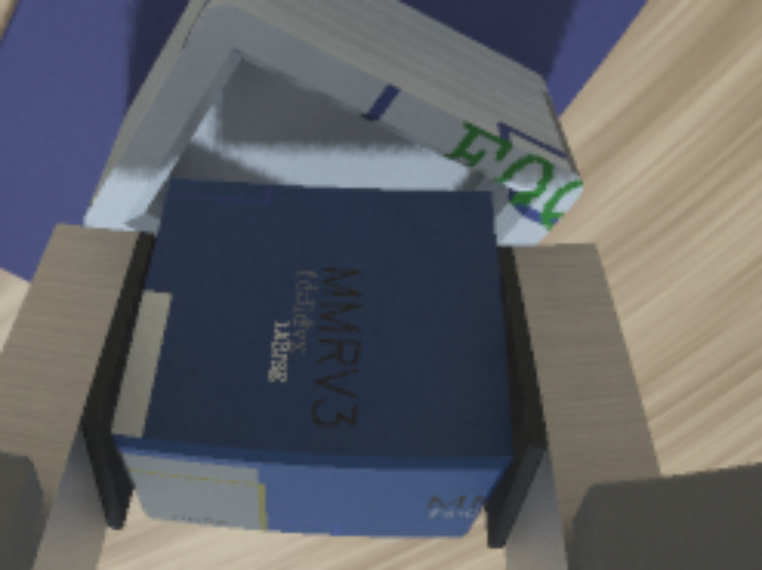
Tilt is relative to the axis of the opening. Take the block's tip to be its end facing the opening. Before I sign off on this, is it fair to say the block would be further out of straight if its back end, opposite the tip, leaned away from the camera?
Yes
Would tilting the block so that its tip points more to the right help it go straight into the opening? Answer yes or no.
no
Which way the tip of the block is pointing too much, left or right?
It points too much to the right.
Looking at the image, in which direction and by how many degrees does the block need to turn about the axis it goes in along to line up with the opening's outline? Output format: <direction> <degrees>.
clockwise 29
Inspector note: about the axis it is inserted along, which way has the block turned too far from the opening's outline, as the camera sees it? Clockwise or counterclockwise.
counterclockwise
